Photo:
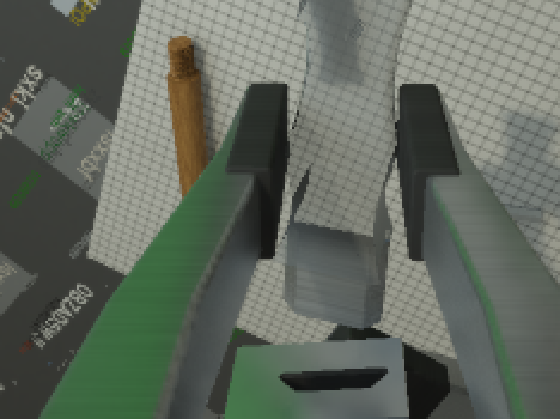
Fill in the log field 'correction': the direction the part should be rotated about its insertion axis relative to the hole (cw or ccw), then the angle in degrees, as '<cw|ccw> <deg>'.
ccw 12

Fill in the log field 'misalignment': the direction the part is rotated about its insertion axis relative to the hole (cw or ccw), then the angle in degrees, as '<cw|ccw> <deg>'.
cw 12

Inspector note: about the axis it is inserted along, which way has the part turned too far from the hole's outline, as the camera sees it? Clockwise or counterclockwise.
clockwise

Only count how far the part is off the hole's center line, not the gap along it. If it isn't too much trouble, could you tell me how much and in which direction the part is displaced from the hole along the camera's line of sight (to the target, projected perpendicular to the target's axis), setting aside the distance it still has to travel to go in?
5 mm away from the camera

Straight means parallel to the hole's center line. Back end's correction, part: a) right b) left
b

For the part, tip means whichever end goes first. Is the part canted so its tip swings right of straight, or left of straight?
Left
